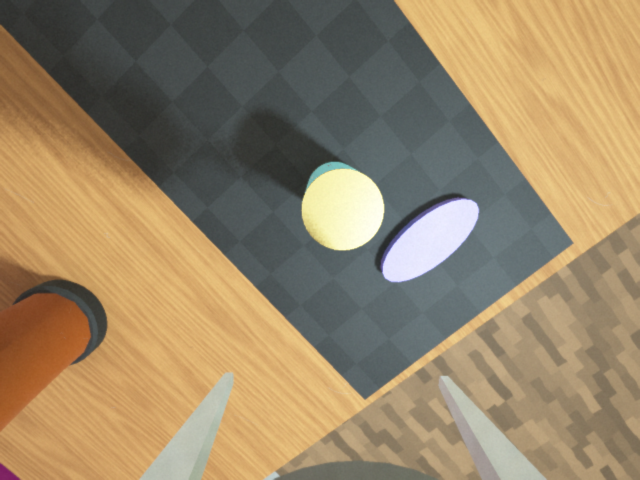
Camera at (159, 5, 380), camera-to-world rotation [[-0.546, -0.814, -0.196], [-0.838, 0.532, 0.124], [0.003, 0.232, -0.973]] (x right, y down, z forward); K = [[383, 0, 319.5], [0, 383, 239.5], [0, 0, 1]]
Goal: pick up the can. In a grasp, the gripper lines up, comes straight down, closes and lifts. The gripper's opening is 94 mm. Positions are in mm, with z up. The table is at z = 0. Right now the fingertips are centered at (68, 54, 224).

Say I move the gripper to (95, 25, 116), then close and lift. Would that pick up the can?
No.

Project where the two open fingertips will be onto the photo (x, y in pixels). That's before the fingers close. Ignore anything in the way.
(277, 241) and (410, 243)

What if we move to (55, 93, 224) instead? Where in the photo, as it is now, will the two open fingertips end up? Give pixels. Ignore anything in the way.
(183, 438) and (381, 441)

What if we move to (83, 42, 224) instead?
(236, 340) and (446, 344)

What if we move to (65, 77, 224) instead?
(197, 406) and (399, 408)

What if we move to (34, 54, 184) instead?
(283, 380) and (446, 383)
